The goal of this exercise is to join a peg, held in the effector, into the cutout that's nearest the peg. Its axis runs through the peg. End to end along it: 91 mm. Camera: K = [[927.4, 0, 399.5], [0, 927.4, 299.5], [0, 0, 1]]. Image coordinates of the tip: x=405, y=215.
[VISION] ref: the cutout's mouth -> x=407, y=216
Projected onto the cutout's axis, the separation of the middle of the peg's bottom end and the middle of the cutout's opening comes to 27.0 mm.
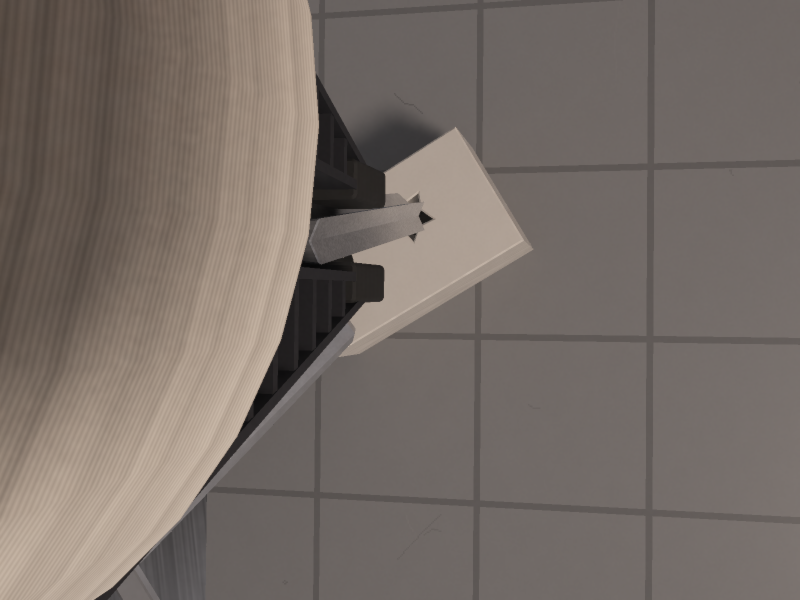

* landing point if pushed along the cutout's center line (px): x=426, y=226
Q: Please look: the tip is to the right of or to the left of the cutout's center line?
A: right
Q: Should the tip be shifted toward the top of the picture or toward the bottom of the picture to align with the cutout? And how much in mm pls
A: 2.7 mm up
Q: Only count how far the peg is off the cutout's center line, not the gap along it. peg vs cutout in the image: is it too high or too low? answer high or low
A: low
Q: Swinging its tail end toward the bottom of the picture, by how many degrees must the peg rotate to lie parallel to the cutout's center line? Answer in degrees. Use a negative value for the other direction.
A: -8
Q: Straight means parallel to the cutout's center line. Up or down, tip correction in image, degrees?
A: Down 8°
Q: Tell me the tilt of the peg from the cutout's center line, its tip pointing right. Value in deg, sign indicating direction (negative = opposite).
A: -1
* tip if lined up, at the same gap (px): x=385, y=205
